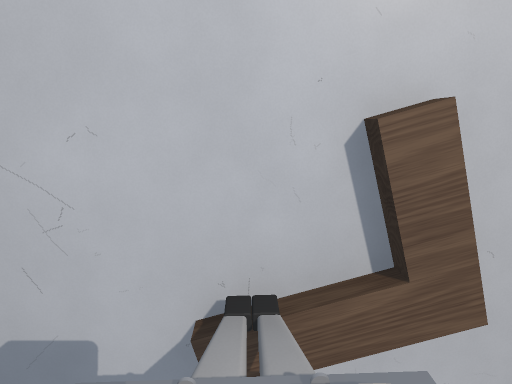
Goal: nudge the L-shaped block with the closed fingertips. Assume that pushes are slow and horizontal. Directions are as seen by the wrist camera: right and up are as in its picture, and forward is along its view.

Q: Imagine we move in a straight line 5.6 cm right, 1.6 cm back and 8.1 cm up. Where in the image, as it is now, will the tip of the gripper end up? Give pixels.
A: [395, 108]

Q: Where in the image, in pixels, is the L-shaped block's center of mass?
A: [364, 278]

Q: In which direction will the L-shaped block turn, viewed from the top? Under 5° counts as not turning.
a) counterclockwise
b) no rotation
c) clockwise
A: c

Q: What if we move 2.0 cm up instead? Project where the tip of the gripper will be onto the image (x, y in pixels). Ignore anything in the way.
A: [251, 257]
